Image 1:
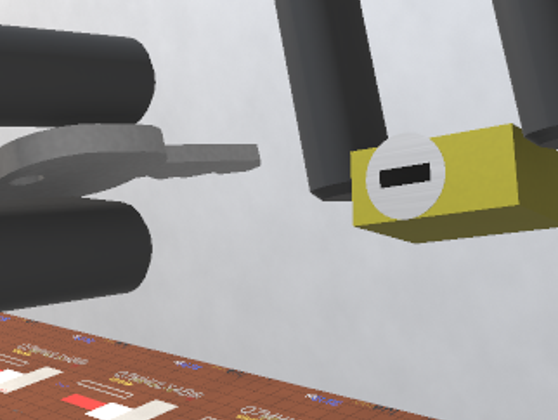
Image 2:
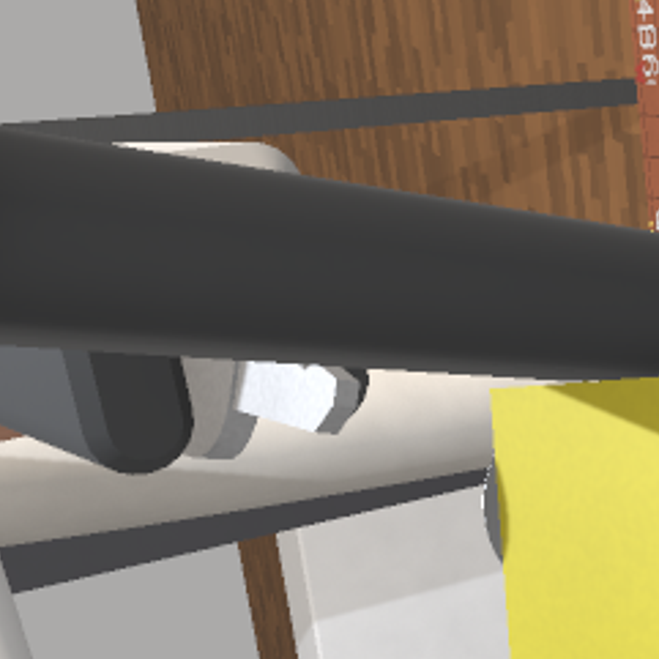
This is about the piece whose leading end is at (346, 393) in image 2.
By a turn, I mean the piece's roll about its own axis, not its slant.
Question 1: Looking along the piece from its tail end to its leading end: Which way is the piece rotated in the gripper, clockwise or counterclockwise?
Counterclockwise
